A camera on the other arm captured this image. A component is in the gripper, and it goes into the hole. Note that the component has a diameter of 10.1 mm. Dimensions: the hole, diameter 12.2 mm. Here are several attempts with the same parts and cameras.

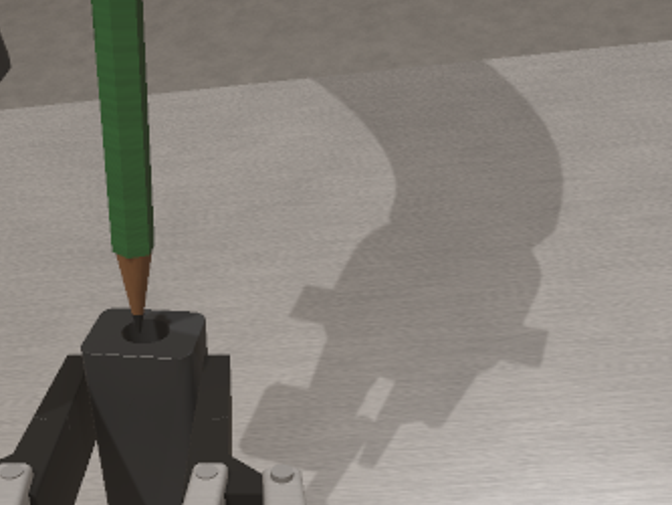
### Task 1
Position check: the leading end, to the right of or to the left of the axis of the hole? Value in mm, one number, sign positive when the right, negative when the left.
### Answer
-1.7
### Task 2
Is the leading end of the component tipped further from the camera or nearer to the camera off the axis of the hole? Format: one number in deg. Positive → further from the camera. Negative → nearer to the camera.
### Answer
+2
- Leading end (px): (139, 332)
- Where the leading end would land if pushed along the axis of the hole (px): (139, 336)
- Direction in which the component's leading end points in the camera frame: [-0.05, 0.80, 0.60]
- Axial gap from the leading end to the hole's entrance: 1.4 mm

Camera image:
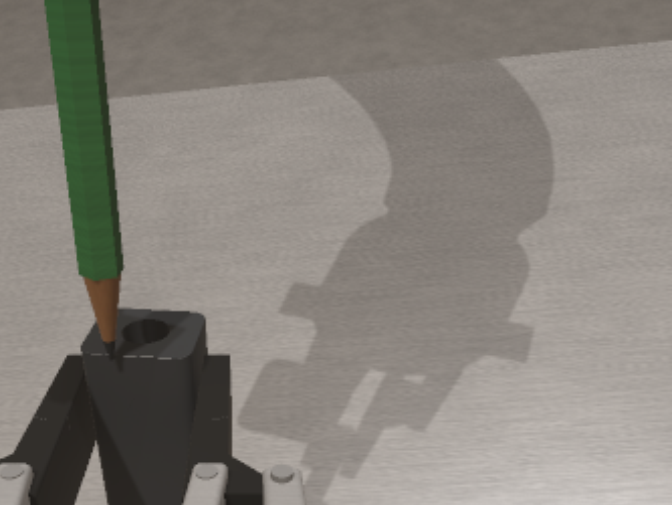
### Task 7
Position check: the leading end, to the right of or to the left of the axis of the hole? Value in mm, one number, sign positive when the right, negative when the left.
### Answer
-9.1
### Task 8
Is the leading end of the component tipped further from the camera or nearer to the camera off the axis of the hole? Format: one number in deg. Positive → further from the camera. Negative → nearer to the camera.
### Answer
-2
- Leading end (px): (111, 359)
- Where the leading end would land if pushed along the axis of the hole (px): (111, 360)
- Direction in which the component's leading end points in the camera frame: [-0.01, 0.84, 0.54]
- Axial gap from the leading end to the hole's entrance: 0.2 mm

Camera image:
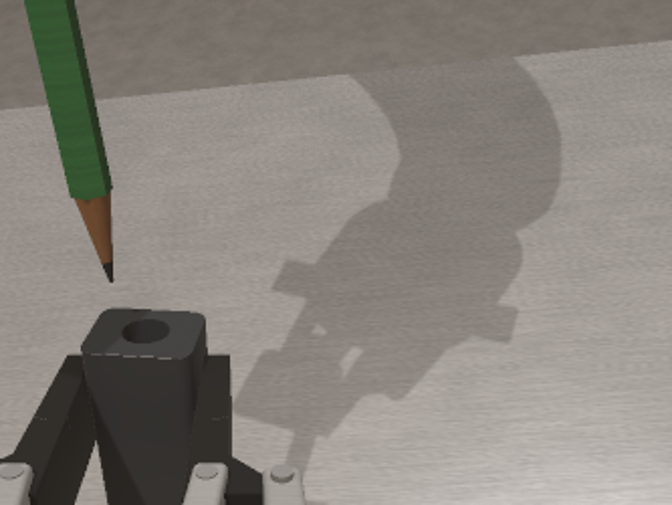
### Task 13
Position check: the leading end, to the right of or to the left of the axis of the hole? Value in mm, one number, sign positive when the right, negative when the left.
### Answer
-6.8
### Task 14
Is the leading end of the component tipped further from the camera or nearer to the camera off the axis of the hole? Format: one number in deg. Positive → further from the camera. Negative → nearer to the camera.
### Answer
-3
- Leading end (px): (111, 281)
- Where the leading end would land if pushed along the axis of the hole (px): (117, 324)
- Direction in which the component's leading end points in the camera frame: [0.09, 0.84, 0.54]
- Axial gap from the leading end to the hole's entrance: 11.9 mm

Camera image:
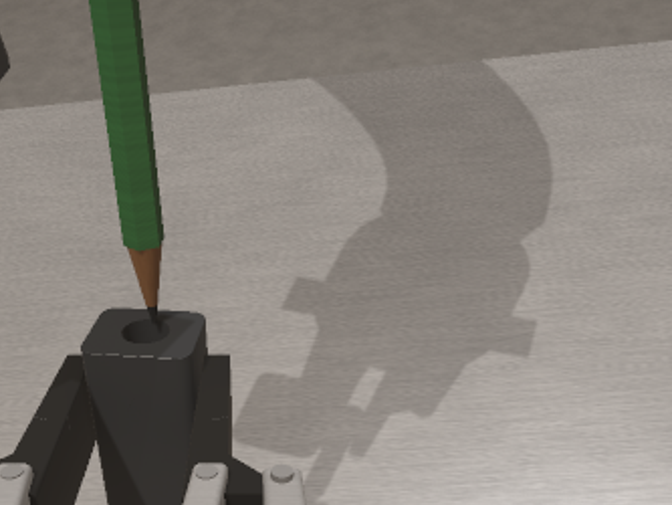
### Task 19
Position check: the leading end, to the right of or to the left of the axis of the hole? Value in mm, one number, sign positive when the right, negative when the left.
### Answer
+2.3
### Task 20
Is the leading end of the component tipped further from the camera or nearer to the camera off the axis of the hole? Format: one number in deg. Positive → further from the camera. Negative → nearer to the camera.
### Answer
+1
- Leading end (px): (154, 323)
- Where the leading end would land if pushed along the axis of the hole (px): (154, 323)
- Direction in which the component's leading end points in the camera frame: [0.02, 0.80, 0.59]
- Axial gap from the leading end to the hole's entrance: 0.2 mm

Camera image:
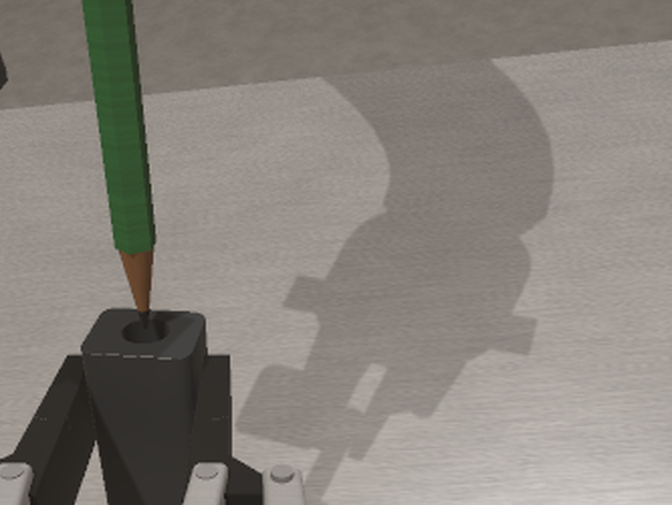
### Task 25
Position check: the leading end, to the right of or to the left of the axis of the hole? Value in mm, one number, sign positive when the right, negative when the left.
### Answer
0.0
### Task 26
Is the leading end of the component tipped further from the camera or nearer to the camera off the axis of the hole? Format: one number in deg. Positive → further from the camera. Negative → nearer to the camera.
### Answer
0
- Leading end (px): (145, 328)
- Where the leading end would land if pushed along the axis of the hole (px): (145, 331)
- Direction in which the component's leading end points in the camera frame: [0.01, 0.82, 0.58]
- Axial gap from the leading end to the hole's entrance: 0.7 mm
